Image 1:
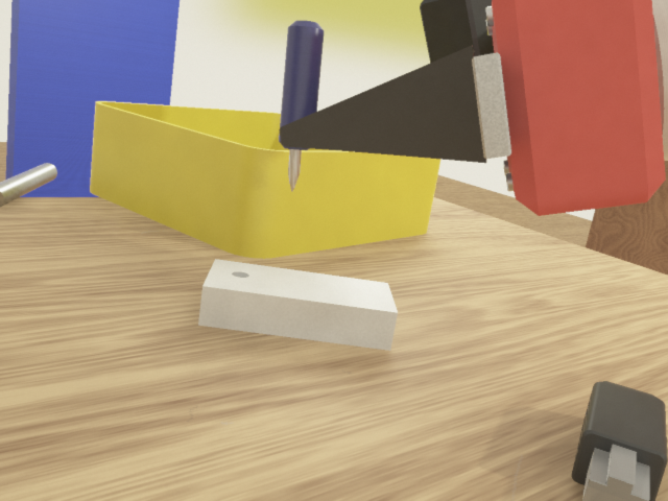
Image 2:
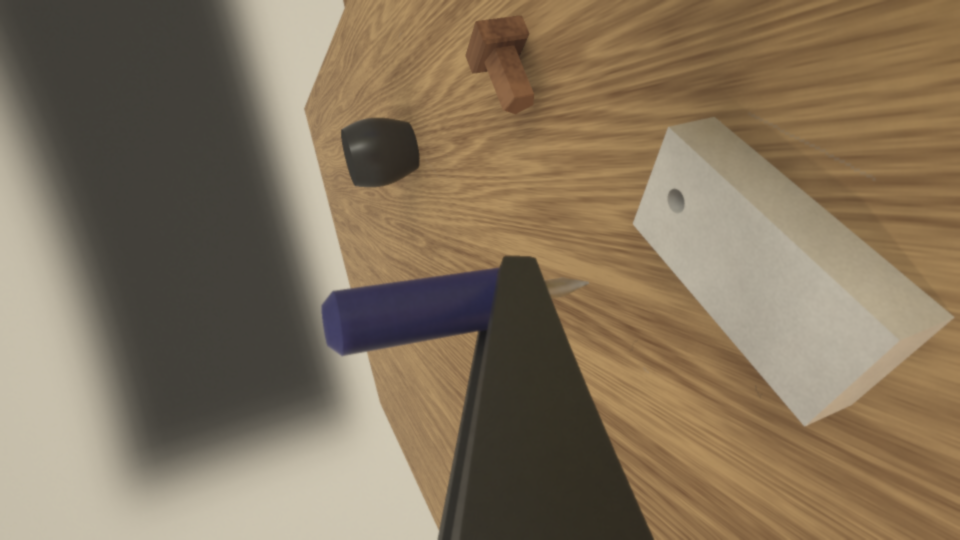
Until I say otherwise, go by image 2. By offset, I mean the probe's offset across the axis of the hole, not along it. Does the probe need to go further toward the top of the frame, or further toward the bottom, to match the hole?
Further toward the top
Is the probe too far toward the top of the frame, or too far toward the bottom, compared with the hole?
Too far toward the bottom
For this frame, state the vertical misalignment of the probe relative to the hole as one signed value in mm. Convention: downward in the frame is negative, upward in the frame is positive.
-11.4 mm
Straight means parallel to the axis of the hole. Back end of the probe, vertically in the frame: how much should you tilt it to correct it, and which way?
7°, down
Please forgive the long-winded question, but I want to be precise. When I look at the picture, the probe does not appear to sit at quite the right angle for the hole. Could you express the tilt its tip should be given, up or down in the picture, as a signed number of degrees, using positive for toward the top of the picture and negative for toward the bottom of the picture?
+7°
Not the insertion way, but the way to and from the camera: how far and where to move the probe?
5.9 mm farther from the camera
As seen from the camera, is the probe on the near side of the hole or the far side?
near
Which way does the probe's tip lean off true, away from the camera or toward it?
Away
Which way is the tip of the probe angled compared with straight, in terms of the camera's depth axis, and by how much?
Away from the camera, 4°
